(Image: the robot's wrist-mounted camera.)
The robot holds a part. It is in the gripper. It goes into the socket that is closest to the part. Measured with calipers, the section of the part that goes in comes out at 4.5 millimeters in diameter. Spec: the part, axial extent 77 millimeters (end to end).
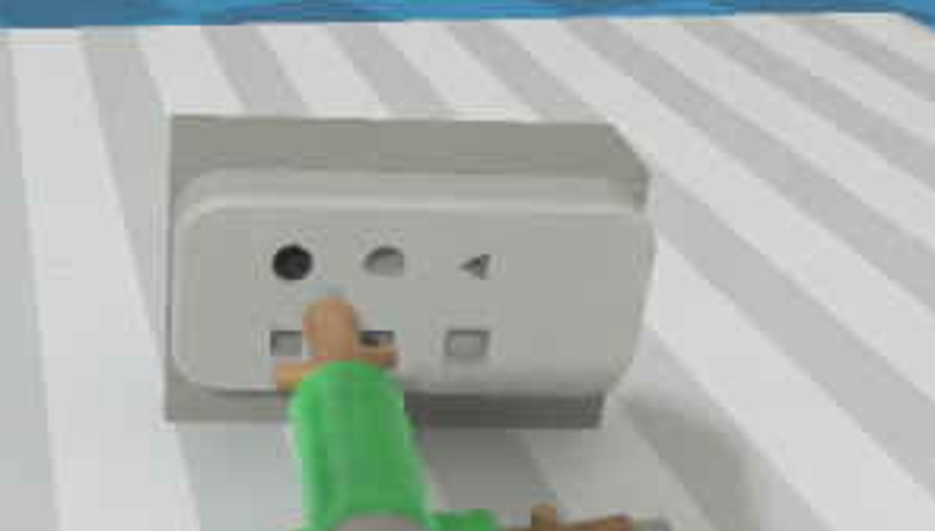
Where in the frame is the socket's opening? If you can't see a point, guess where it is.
[292, 263]
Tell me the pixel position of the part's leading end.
[325, 300]
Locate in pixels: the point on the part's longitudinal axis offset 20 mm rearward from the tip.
[342, 389]
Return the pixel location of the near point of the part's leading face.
[322, 284]
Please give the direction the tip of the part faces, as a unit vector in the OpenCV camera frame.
[0.00, -0.49, 0.87]
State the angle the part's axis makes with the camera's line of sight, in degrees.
29.7
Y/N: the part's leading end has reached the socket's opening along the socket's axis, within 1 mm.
No
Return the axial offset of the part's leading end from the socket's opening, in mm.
14.3
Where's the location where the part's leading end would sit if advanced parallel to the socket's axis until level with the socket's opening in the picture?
[314, 248]
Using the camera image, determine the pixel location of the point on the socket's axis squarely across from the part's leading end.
[301, 315]
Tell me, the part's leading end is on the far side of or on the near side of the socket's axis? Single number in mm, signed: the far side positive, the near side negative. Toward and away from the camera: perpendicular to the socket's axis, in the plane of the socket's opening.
-1.5
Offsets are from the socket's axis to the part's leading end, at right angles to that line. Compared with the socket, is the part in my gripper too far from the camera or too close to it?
It's too close to the camera.
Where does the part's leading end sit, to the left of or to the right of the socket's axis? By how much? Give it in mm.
3.3 mm right
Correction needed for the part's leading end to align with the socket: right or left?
Left
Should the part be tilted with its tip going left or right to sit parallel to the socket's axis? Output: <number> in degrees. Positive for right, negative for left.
-0.3
